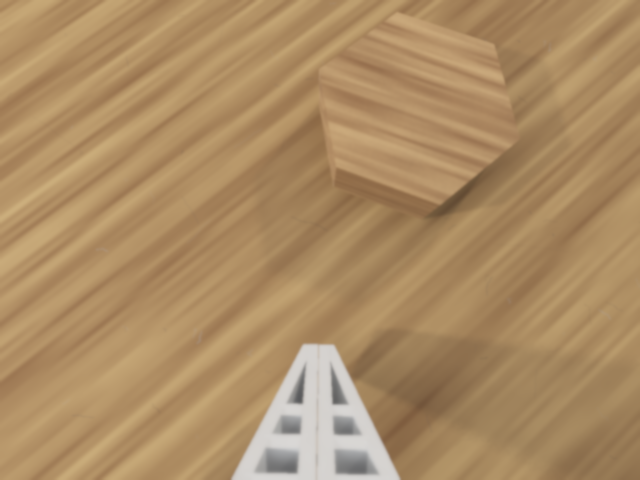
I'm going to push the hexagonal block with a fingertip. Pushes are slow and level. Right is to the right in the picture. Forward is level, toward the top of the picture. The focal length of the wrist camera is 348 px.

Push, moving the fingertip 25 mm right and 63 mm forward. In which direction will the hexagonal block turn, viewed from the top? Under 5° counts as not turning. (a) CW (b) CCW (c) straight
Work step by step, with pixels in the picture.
The push goes from (318, 367) to (397, 156).
In the picture, it goes mostly up.
The center of mass is at (409, 119). Projected to the push's height, it's at (413, 112).
The push's line passes through the center of mass.
Pushing up, through the center of mass, slides it with almost no turn.
Answer: c
